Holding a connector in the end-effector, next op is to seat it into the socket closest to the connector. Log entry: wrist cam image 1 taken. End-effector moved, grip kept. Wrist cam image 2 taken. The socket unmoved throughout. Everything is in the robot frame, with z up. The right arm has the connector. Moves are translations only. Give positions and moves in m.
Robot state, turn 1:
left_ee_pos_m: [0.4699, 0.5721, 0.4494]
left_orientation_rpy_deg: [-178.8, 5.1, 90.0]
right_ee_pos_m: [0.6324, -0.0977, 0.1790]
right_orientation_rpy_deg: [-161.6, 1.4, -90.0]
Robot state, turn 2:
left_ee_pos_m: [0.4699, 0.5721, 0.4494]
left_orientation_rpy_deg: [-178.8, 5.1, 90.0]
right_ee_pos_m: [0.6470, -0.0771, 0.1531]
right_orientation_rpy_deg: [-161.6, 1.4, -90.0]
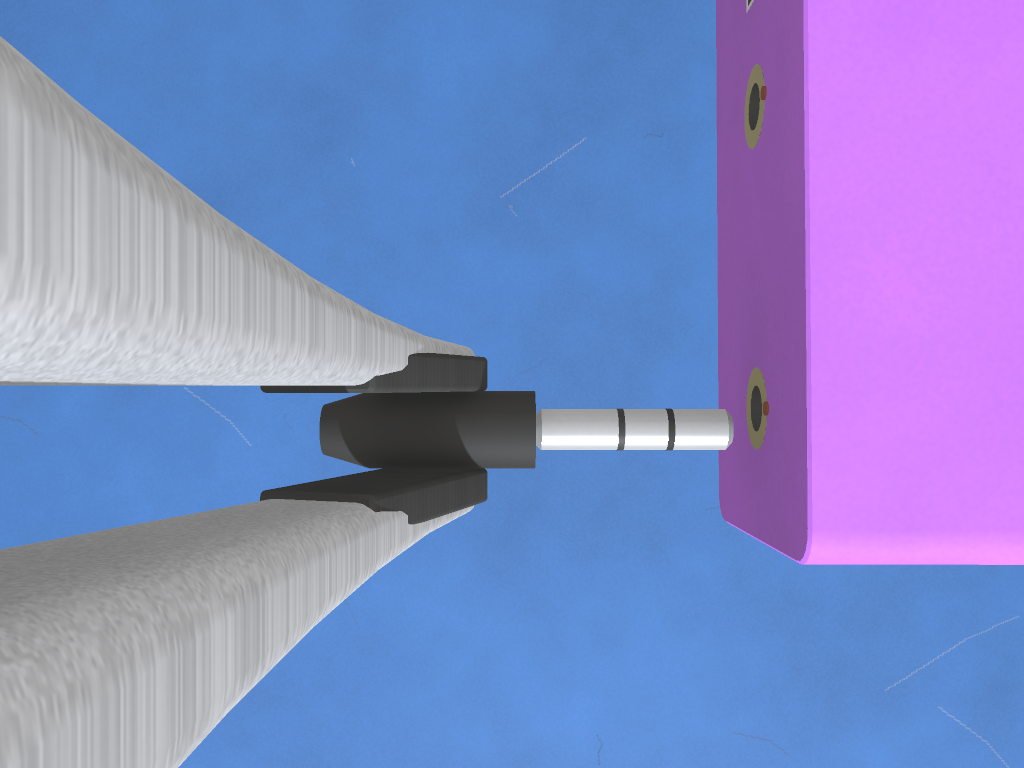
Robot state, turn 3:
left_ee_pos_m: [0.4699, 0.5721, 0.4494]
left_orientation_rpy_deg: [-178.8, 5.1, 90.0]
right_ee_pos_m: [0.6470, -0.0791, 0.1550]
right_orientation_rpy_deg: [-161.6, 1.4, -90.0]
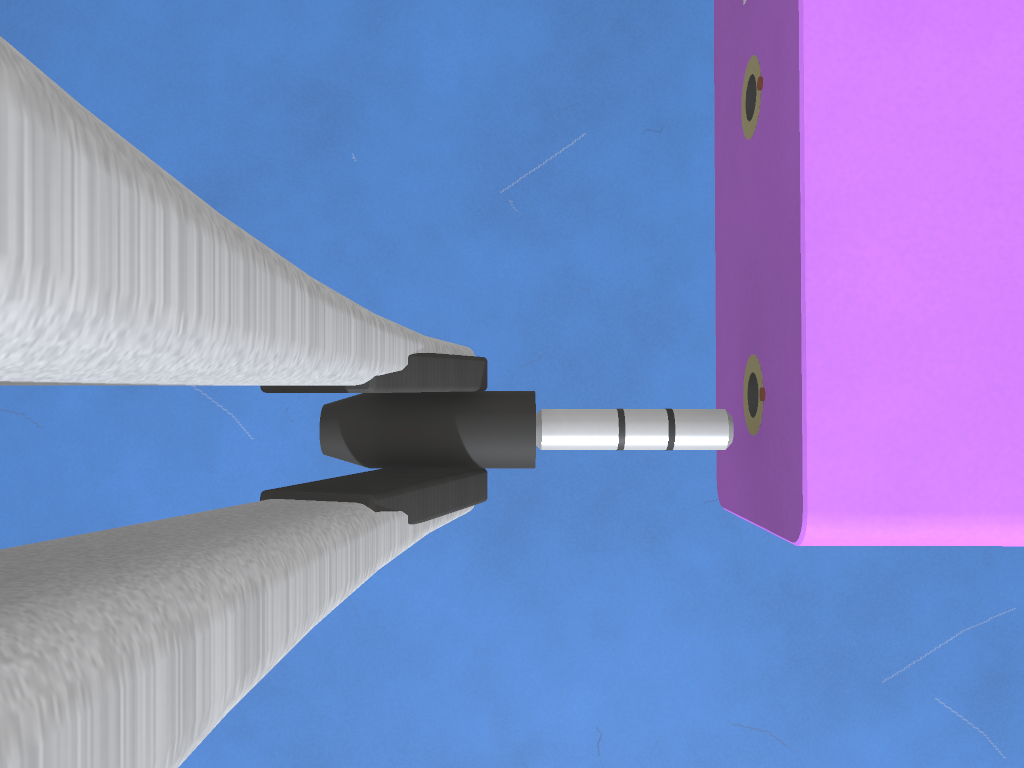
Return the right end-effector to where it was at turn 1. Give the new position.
[0.6324, -0.0977, 0.1790]

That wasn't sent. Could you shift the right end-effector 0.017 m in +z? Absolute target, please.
[0.6470, -0.0791, 0.1720]
